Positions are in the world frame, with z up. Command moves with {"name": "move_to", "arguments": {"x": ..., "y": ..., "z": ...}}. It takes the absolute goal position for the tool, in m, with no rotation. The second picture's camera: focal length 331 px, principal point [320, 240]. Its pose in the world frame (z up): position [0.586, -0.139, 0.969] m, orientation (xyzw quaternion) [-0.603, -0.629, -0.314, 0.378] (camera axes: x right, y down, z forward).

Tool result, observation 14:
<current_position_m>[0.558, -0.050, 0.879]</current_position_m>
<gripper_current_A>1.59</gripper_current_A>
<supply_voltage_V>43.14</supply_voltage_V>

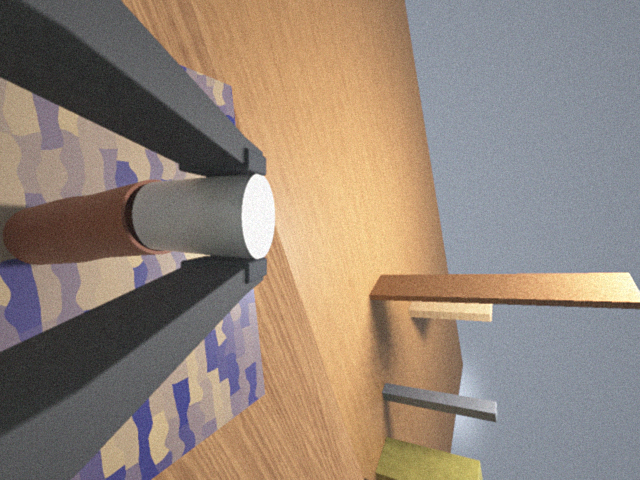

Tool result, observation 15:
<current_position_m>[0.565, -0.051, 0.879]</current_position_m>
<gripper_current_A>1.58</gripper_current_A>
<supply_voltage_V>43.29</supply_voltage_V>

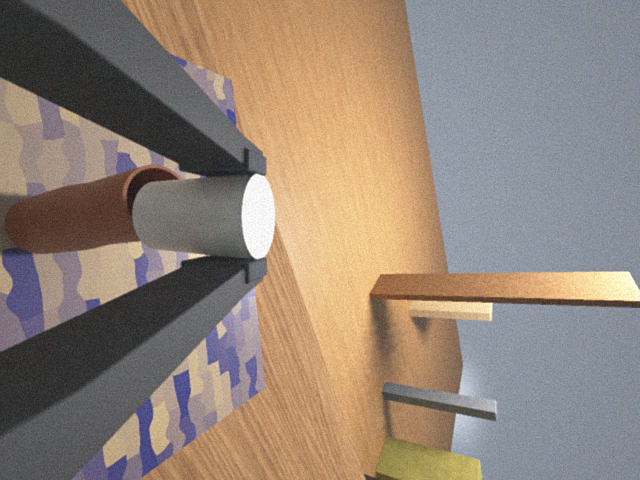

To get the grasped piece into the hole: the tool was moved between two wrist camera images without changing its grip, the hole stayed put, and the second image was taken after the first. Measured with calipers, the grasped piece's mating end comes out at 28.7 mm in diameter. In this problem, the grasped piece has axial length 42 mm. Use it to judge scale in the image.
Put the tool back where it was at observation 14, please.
{"name": "move_to", "arguments": {"x": 0.558, "y": -0.050, "z": 0.879}}
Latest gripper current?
1.58 A
